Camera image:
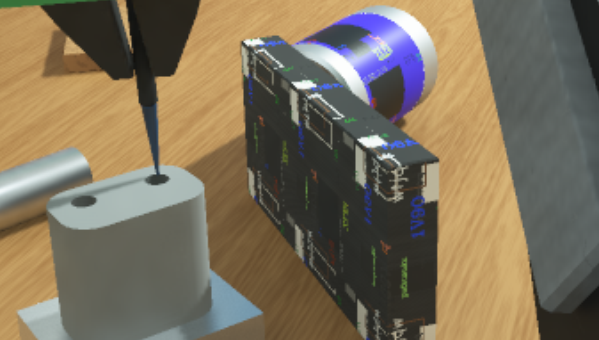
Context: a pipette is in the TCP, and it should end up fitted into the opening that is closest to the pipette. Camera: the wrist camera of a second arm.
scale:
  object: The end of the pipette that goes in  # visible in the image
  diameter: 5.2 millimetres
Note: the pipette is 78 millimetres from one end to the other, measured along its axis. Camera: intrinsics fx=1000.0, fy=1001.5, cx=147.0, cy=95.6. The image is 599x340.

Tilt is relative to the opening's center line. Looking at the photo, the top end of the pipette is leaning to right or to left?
left
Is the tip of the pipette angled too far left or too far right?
Too far right
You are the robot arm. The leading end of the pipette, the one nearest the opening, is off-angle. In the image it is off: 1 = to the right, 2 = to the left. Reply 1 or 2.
1
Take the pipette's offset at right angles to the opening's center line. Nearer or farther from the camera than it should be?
farther
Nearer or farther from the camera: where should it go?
nearer
